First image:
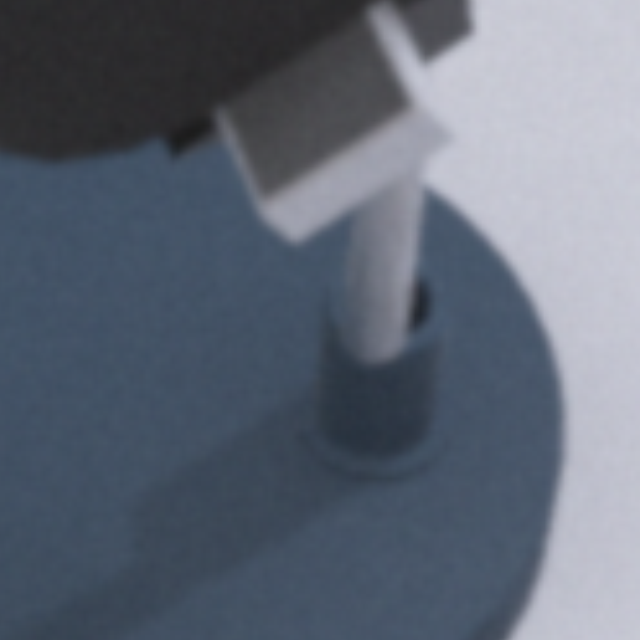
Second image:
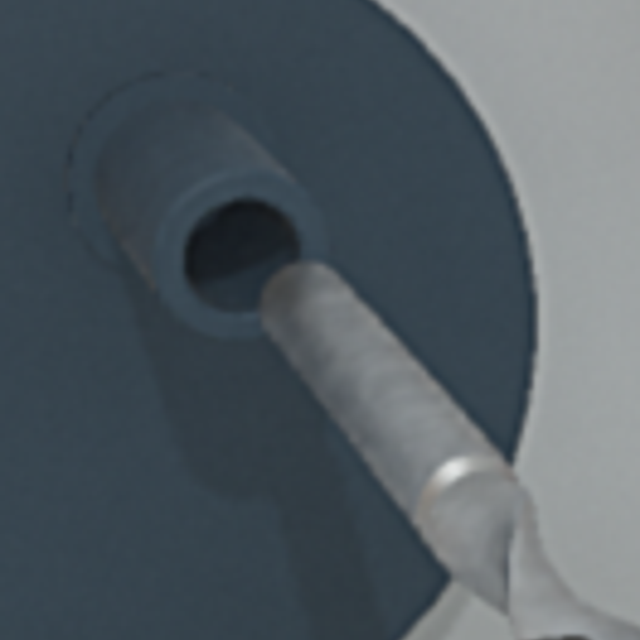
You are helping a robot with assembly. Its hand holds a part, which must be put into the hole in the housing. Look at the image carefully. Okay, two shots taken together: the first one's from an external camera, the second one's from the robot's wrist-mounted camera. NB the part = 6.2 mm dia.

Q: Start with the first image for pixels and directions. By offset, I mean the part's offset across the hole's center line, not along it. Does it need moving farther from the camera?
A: Yes.
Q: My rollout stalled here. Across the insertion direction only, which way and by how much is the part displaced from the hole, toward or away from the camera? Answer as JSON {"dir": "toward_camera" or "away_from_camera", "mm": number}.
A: {"dir": "toward_camera", "mm": 5.1}
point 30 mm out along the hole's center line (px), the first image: [411, 113]
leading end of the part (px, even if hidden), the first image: [372, 339]
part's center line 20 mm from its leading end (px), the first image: [386, 218]
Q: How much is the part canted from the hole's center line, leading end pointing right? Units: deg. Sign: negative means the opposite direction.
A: 0
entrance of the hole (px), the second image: [244, 259]
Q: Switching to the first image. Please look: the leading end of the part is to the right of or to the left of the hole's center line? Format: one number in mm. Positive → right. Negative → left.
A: -1.1
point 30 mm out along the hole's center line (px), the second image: [391, 439]
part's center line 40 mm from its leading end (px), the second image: [524, 574]
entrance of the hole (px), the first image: [388, 300]
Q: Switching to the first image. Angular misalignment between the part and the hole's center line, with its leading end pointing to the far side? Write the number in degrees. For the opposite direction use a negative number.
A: 0
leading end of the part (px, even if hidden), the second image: [300, 301]
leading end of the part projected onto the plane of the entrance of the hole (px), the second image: [299, 301]
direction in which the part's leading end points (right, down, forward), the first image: [-0.07, 0.61, 0.79]
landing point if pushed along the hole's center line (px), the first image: [371, 340]
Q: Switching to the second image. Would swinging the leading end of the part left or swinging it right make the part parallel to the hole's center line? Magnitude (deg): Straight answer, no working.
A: 0°
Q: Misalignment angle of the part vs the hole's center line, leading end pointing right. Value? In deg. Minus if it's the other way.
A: 0
